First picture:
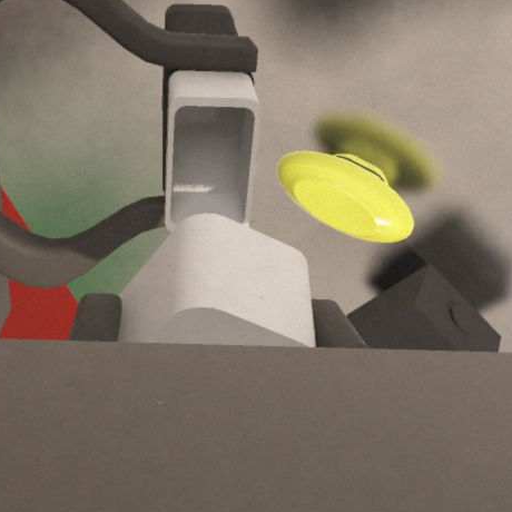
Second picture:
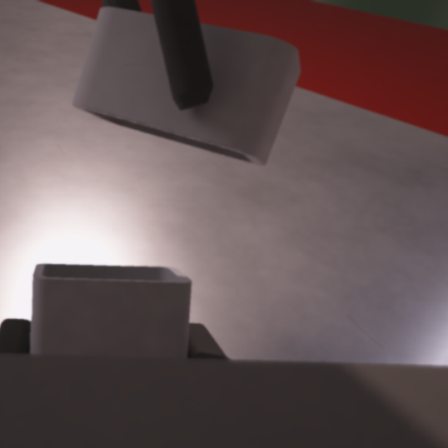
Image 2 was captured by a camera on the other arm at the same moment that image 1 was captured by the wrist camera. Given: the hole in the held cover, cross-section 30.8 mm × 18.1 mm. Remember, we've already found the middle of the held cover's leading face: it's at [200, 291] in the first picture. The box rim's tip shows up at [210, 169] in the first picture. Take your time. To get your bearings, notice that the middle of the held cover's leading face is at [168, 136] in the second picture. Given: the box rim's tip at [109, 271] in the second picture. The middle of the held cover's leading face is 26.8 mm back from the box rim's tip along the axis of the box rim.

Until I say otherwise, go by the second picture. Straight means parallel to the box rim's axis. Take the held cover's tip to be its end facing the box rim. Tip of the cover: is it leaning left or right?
Left.
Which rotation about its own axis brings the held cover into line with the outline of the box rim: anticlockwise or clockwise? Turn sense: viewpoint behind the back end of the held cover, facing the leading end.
anticlockwise
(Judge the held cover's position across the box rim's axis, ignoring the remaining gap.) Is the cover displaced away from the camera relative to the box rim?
No
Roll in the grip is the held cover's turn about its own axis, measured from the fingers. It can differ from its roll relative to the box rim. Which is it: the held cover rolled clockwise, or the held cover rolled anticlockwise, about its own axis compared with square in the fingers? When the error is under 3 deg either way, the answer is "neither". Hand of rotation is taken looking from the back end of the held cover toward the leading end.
clockwise
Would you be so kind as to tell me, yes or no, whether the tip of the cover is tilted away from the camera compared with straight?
Yes
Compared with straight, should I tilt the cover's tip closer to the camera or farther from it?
Closer to the camera.
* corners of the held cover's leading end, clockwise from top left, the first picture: [195, 202], [320, 258], [204, 362], [96, 320]
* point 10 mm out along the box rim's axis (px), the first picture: [214, 193]
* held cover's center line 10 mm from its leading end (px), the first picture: [198, 342]
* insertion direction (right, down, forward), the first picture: [0.01, -0.45, 0.89]
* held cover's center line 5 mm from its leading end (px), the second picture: [176, 109]
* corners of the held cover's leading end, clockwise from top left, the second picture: [61, 101], [254, 155], [267, 168], [108, 122]
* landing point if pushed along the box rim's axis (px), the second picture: [160, 275]
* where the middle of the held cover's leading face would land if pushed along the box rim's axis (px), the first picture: [194, 211]
